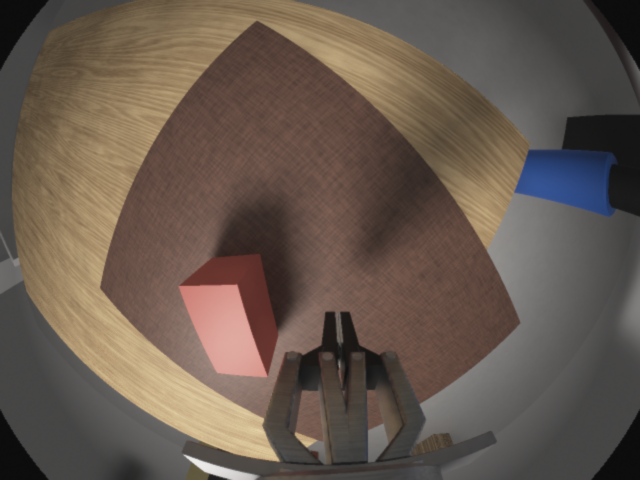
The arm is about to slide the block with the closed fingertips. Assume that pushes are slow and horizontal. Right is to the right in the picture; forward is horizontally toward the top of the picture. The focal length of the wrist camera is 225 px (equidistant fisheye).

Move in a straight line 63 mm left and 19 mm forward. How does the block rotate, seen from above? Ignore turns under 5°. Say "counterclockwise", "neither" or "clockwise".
counterclockwise

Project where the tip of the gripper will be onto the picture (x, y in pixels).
(230, 293)

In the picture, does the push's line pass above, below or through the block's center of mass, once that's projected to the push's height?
Above it
